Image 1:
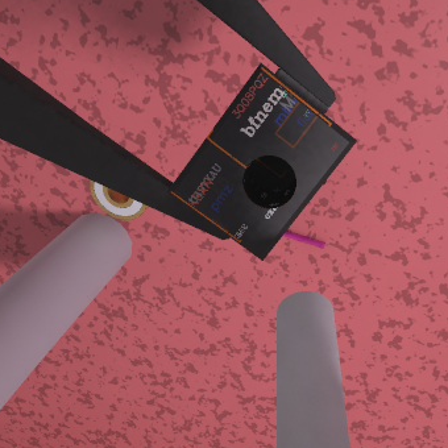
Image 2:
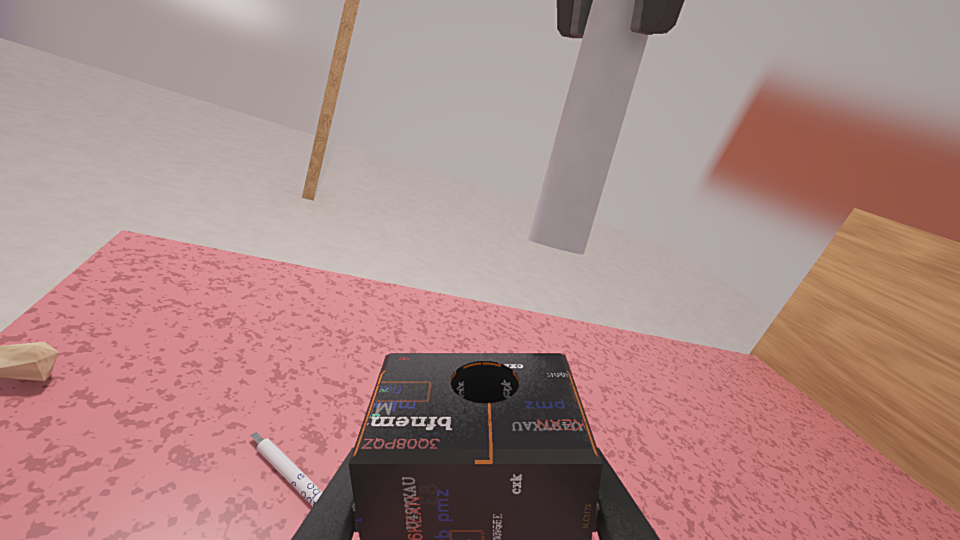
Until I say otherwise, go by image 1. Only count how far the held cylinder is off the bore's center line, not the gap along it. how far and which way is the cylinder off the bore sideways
9.3 mm right
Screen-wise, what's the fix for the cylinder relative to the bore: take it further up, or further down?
Take it further up on the screen.
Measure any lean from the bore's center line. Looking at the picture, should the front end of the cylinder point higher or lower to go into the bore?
lower
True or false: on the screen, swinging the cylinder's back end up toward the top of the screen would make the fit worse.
False
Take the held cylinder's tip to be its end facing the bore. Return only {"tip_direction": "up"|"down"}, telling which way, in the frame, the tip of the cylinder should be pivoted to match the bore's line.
{"tip_direction": "down"}
